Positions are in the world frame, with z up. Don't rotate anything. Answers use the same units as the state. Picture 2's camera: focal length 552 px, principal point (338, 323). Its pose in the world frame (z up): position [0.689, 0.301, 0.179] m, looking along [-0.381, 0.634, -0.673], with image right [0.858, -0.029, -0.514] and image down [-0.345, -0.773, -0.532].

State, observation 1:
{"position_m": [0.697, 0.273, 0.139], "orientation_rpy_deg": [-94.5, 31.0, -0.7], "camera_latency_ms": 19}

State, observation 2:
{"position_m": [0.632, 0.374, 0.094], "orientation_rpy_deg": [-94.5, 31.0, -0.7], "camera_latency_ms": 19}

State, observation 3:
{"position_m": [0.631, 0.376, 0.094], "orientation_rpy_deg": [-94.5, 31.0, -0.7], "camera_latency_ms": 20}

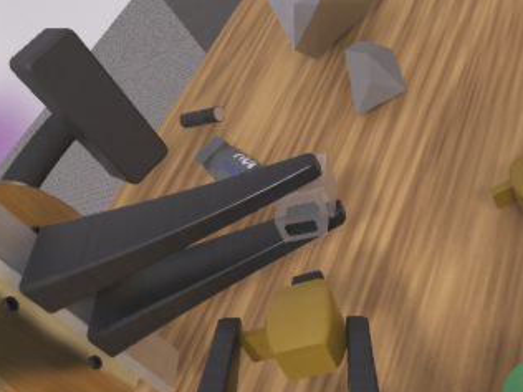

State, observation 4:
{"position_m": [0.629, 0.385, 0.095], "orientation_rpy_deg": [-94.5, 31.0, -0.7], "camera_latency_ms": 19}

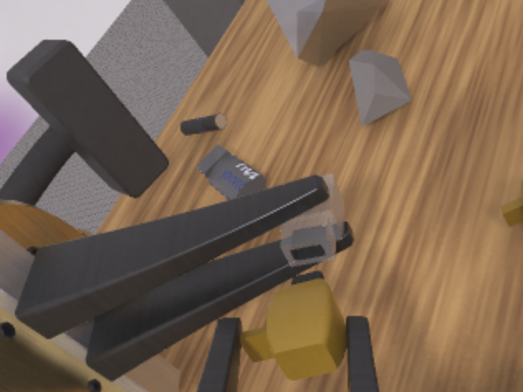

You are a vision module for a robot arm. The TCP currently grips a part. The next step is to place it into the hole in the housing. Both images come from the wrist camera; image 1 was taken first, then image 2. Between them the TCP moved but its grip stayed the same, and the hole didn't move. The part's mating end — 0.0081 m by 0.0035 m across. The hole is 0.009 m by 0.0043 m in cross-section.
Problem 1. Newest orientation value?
[-94.5, 31.0, -0.7]

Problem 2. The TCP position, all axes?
[0.629, 0.385, 0.095]

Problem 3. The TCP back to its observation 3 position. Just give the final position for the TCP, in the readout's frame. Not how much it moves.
[0.631, 0.376, 0.094]
